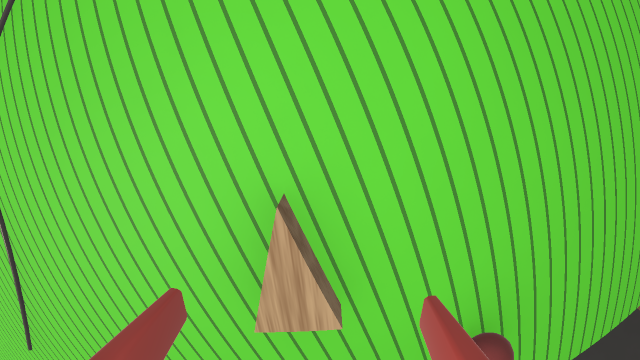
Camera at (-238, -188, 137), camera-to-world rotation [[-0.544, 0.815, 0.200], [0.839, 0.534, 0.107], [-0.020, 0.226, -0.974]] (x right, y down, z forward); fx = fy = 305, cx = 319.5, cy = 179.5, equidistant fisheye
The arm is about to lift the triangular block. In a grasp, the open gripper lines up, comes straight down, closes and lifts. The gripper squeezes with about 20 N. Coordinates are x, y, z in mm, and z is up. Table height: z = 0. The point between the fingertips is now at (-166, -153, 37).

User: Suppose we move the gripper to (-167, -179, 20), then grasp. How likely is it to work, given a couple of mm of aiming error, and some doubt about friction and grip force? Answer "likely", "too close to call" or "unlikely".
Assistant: too close to call
